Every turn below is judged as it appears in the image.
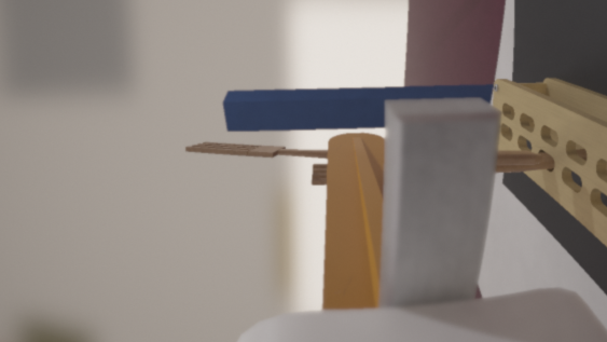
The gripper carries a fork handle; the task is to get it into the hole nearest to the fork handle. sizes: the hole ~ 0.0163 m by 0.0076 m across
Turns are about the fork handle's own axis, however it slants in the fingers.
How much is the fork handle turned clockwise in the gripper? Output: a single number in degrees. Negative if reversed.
-11.8
